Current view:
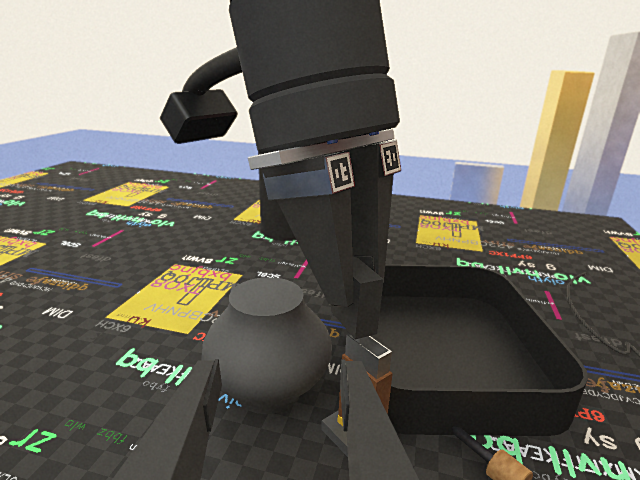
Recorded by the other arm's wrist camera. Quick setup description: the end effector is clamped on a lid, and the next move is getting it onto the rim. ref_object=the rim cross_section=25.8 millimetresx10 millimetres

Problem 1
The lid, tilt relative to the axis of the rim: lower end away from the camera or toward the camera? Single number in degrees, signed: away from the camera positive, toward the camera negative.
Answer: -1
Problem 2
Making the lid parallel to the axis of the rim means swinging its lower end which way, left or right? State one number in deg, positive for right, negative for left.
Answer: 1
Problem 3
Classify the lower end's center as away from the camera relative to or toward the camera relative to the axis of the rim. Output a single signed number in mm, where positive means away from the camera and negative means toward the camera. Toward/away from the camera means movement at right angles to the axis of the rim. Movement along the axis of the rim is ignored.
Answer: 8
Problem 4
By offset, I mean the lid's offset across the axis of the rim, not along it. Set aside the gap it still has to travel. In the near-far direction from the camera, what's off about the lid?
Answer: It's too far from the camera.
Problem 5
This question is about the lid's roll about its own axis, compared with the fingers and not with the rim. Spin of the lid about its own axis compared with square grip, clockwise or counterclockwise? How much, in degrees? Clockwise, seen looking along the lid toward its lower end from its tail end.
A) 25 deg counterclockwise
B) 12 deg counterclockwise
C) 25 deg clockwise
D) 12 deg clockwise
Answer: C
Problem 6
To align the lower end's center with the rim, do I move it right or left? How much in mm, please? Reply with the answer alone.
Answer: right, 10 mm
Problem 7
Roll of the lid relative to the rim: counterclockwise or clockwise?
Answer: clockwise
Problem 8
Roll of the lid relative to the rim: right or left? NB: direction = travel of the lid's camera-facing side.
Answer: left
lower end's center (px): (352, 322)
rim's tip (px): (368, 342)
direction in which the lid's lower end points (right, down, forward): [-0.05, 0.92, 0.39]
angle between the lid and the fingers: 17 deg
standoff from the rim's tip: 7 mm
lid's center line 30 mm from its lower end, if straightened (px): (356, 275)
